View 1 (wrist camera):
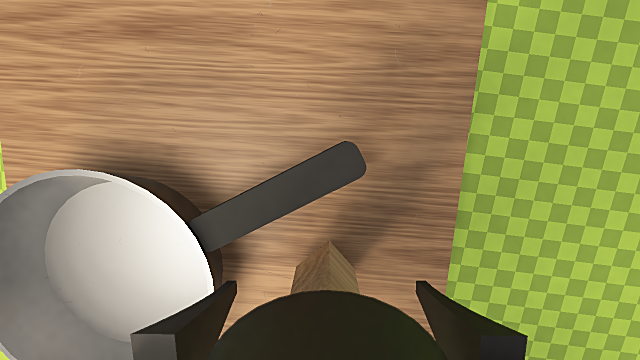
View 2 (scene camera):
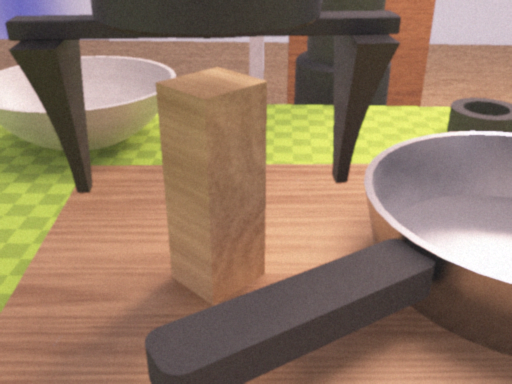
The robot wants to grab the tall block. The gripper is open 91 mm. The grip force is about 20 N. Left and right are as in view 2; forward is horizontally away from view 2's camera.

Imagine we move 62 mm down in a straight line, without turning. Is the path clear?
No.
